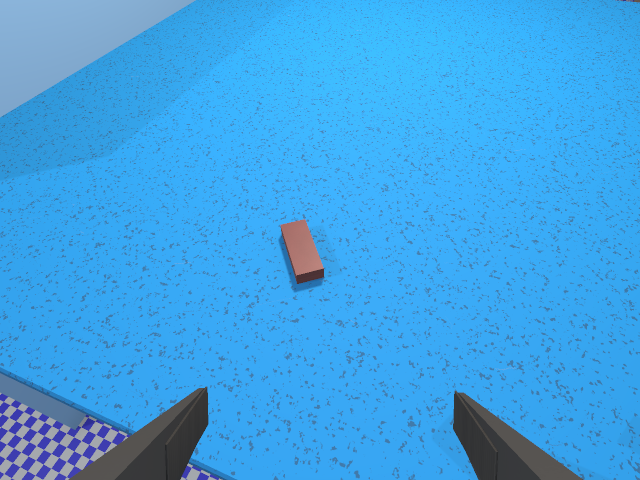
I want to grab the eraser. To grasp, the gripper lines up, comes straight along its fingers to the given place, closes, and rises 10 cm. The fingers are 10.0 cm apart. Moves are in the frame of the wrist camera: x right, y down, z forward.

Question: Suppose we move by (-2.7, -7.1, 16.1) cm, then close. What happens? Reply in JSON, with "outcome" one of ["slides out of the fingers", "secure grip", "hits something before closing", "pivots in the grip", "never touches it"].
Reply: {"outcome": "secure grip"}
